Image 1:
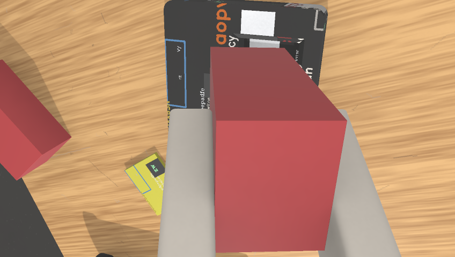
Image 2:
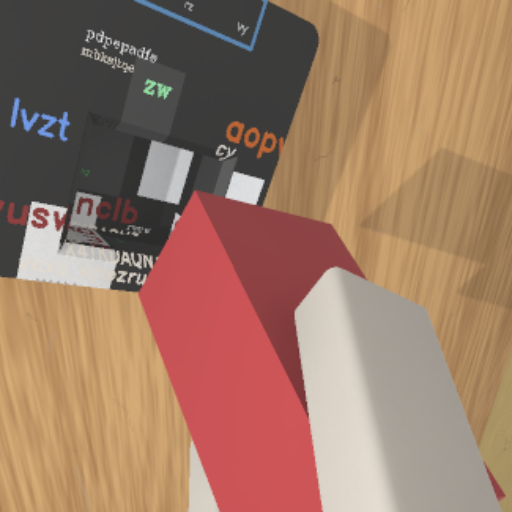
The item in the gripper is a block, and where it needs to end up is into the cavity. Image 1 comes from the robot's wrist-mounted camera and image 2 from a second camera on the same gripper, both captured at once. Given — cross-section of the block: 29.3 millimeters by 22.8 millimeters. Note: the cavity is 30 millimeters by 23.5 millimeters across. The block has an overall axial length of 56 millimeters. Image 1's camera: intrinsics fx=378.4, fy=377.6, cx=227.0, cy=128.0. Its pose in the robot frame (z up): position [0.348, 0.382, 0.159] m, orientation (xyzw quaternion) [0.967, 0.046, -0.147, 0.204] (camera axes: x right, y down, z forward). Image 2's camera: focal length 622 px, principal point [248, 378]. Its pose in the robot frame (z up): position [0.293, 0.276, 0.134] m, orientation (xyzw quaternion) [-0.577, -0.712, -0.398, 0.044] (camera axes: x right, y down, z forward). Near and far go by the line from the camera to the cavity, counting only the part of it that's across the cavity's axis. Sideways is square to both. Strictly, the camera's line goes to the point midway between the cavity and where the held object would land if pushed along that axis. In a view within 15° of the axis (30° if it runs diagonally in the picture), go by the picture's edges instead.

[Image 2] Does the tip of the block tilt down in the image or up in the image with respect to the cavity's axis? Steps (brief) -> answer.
Tip at [236, 258]
30 mm back along its center line: [304, 392]
If it were straight, that would be at [340, 337]
The difference has a component of 67.4 px down in the image
At about 6.68 px/mm, that's 67.4 / 6.68 = 10.1 mm
Its tail end leans asin(10.1 / 30) = 20° that way, so its tip points up in the image
=> up
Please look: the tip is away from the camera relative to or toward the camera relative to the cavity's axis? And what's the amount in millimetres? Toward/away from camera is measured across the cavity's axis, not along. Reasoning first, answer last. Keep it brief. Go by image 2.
Image 2: tip at [236, 258], cavity at [151, 203]
Image 1: tip at [245, 92], cavity at [264, 79]
Let g be the gap along the axis, d the offset away from image 2's camera, and s the offset downward in image 2
s ≈ -1.5 mm
In image 2 it looks 17.3 mm out along the axis: 0.51 g + 0.86 d + 0.01 s = 17.3
In image 1 it looks 7.0 mm out along the axis: 0.34 g - 0.92 d - 0.19 s = 7.0
Solving: g = 28.5 mm, d = 3.2 mm
=> 3.2 mm away
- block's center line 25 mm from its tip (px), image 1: [255, 124]
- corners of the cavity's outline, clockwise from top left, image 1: [237, 38], [298, 44], [290, 119], [234, 111]
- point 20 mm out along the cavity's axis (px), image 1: [251, 95]
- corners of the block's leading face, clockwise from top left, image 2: [194, 189], [331, 223], [267, 309], [137, 293]
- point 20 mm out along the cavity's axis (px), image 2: [196, 238]
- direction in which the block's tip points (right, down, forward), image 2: [-0.36, -0.79, 0.50]
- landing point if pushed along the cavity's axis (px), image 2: [166, 205]
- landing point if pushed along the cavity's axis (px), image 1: [264, 70]
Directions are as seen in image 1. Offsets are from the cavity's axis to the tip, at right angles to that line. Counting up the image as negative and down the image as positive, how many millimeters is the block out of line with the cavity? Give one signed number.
-3.6 mm
